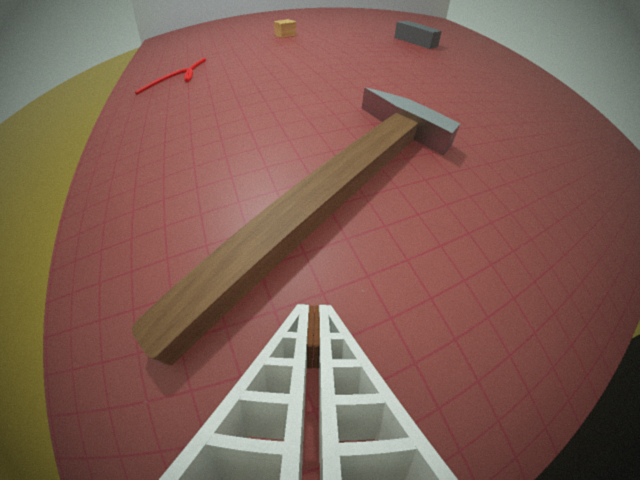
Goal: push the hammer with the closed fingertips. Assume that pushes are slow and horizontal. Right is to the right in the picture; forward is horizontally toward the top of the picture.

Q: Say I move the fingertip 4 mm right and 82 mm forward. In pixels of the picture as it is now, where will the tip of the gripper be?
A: (322, 181)

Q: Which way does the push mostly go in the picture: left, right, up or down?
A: up

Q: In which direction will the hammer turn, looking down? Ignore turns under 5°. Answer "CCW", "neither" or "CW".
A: CW

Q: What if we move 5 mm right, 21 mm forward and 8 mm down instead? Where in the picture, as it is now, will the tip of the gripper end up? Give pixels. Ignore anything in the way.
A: (324, 280)

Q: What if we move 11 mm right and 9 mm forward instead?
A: (338, 298)

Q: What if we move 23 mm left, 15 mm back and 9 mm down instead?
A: (261, 352)
